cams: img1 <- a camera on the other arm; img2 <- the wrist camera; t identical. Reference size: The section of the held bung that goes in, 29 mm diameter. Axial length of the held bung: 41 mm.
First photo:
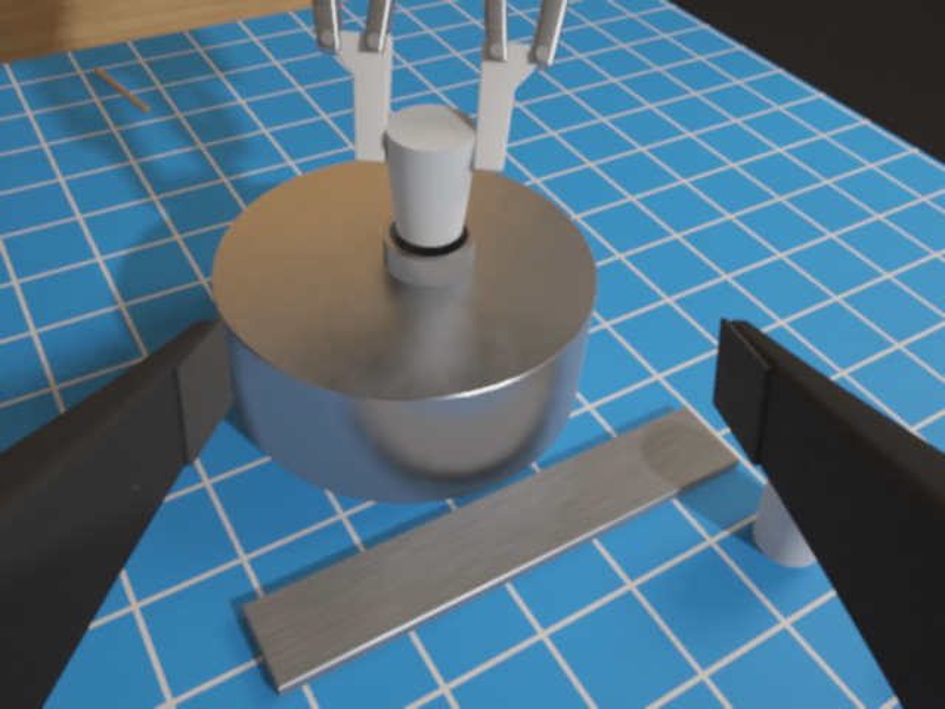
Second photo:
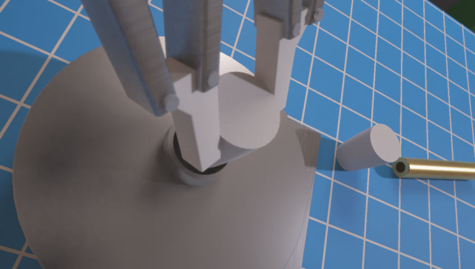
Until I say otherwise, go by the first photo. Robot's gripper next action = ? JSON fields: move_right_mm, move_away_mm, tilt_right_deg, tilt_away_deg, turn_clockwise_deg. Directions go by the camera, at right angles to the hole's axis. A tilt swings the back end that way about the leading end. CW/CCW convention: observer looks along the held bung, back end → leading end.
{"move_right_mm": 0.0, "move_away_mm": -0.2, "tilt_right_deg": 0, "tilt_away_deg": 0, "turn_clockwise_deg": 0}
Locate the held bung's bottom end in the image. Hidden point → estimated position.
(429,226)
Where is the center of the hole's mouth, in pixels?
(429,232)
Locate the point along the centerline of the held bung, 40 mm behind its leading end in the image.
(431,130)
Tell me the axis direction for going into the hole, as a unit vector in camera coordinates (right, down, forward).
[-0.06, 0.71, 0.70]
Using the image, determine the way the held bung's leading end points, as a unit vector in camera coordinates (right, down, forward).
[-0.05, 0.71, 0.70]
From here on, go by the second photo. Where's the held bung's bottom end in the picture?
(205,142)
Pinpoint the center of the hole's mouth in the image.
(203,144)
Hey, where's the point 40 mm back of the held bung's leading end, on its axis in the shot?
(243,110)
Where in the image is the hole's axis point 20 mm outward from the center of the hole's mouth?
(219,130)
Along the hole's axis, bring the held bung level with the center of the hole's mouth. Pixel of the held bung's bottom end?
(203,144)
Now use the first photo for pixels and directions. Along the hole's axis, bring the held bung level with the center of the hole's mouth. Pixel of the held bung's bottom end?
(429,232)
